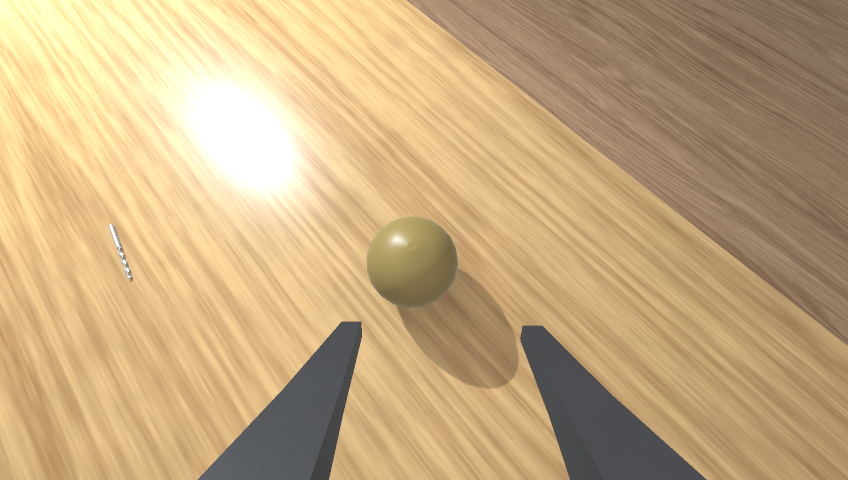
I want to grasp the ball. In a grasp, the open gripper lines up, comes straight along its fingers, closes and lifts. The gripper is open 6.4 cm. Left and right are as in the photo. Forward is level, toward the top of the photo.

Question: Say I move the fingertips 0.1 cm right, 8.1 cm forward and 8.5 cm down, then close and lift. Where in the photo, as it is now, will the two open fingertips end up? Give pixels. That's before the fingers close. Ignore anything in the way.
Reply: [389, 226] and [475, 228]

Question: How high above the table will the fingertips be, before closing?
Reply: 6.3 cm

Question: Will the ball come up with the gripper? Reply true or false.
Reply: false

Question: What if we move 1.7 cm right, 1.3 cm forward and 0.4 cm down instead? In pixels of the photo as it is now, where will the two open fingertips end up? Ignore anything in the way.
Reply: [404, 298] and [553, 302]

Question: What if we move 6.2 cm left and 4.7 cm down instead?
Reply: [260, 336] and [380, 339]

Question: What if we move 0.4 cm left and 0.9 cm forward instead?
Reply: [354, 305] and [510, 309]

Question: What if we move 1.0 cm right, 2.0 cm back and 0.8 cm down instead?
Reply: [387, 381] and [545, 384]

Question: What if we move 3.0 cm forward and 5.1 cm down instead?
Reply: [379, 283] and [488, 285]

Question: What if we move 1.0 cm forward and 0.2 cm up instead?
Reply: [362, 301] and [520, 304]

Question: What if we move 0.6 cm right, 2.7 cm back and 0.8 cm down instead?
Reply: [374, 400] and [536, 403]
